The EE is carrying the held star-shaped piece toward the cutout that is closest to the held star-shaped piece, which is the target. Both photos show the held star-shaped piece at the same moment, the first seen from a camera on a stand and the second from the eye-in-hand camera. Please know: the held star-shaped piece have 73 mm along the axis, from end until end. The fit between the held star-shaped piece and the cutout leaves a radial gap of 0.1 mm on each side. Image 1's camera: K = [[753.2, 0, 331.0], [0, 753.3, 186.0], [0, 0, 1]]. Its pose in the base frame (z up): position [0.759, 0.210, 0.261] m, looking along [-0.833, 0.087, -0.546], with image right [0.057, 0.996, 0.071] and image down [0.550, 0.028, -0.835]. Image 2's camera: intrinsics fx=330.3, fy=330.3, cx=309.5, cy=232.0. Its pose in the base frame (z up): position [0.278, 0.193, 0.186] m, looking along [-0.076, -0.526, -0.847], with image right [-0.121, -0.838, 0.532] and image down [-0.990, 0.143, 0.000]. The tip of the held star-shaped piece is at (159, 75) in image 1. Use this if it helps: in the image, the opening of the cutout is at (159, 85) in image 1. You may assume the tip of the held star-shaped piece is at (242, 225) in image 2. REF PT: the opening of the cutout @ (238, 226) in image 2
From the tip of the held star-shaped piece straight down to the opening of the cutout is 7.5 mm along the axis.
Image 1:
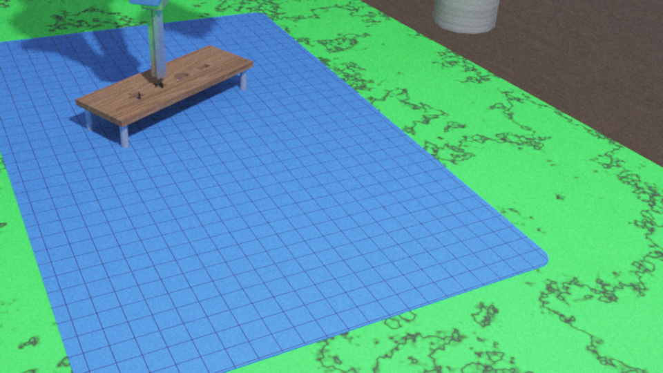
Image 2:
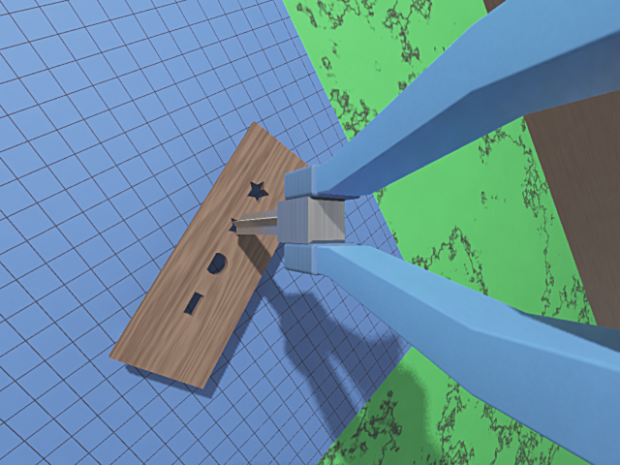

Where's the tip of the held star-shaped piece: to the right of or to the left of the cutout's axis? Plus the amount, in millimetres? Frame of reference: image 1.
1 mm right

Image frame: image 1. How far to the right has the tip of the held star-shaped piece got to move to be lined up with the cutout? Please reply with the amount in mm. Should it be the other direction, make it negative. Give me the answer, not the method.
-1

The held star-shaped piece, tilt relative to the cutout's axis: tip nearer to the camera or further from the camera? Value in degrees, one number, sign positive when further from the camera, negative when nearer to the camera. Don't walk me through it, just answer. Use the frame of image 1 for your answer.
0
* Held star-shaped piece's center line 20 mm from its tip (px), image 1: (157, 49)
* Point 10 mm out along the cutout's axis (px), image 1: (158, 72)
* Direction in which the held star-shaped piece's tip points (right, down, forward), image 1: [-0.06, 0.83, 0.55]
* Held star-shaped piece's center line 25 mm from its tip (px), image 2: (263, 224)
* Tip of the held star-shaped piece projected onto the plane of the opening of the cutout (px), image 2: (236, 225)
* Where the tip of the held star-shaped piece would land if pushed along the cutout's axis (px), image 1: (160, 85)
